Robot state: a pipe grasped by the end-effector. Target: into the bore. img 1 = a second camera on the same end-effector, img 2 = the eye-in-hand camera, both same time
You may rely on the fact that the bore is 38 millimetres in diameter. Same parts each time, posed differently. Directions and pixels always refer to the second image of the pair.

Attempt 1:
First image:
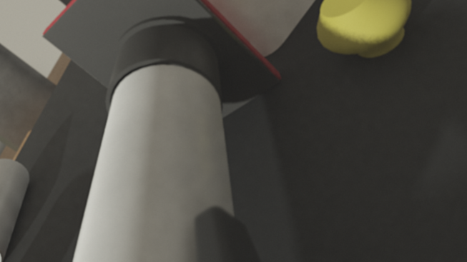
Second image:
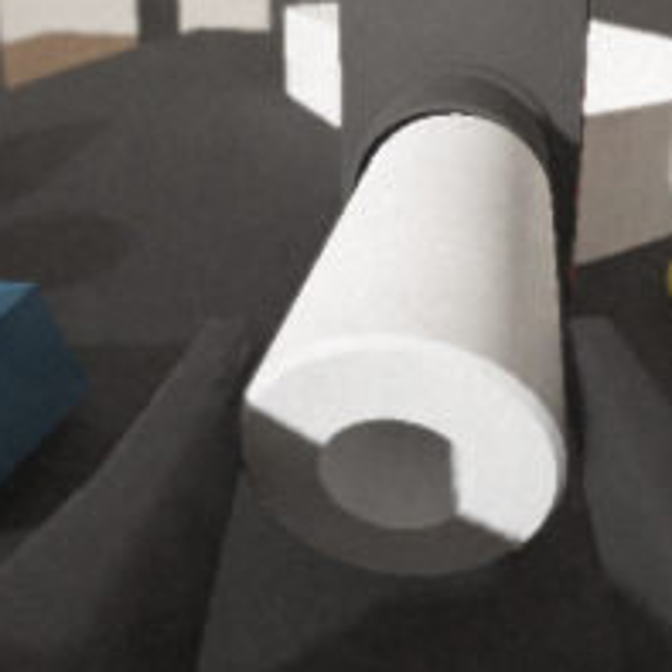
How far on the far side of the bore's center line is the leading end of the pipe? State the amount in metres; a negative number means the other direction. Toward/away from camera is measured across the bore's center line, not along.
-0.0010
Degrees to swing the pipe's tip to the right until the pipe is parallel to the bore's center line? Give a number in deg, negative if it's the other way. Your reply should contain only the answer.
0.2
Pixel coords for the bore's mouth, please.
[446, 202]

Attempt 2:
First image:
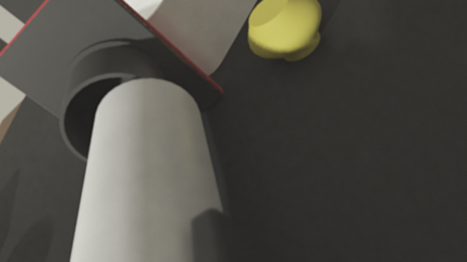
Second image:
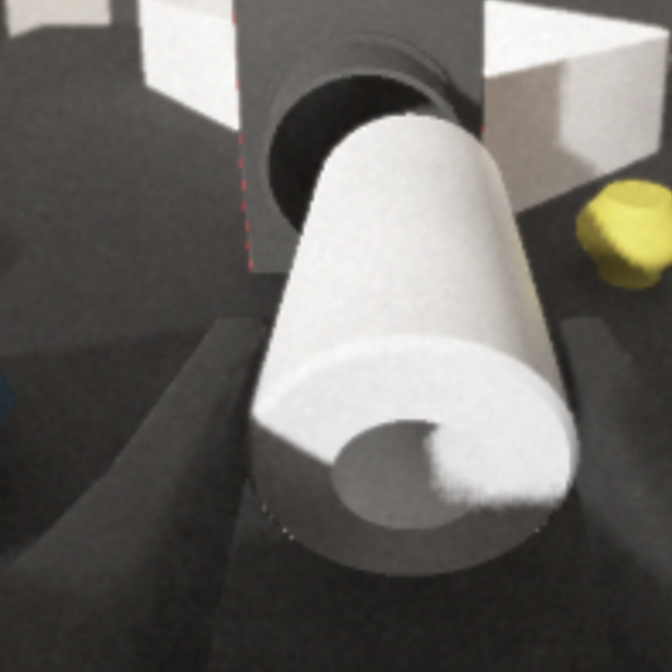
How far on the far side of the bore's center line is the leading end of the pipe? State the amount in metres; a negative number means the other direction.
0.0079
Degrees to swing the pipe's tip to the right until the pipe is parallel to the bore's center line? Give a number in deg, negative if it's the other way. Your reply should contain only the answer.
-5.1
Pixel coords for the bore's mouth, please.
[364, 169]

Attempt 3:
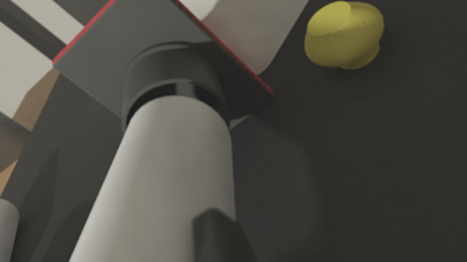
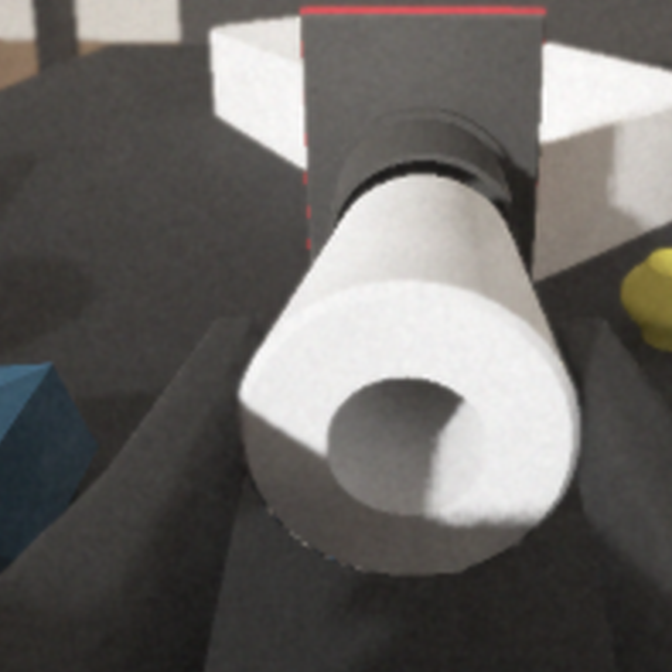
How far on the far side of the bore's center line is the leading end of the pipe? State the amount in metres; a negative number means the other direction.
0.0001
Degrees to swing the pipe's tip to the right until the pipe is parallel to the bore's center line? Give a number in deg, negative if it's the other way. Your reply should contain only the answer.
-1.7
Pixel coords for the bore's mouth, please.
[423, 244]

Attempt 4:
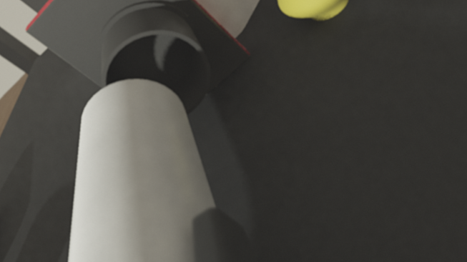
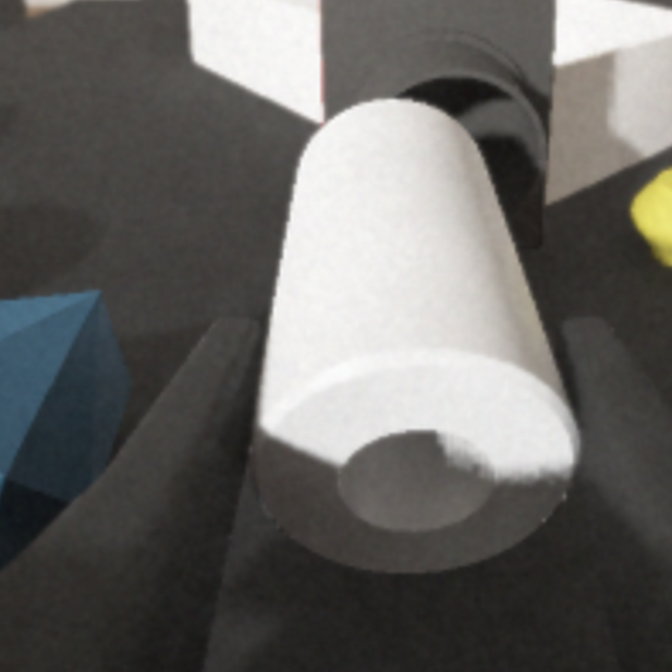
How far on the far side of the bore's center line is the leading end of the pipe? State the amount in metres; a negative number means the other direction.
-0.0030
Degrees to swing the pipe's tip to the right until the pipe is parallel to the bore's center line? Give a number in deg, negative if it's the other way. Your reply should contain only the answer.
-1.1
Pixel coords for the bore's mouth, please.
[452, 162]
